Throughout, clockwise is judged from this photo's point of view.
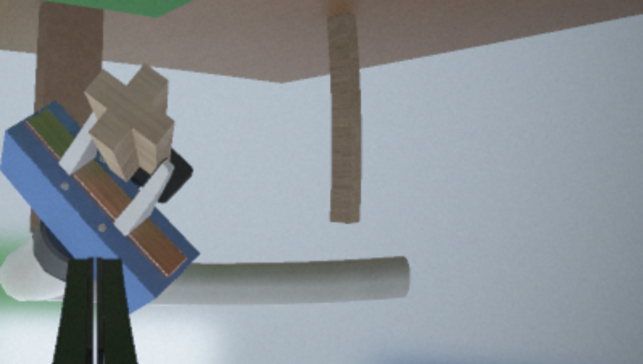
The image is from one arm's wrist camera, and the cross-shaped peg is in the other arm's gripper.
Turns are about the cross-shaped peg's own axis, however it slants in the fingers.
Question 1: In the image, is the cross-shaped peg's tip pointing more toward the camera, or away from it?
toward
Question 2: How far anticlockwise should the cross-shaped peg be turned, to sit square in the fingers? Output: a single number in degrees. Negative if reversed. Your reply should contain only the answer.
-9
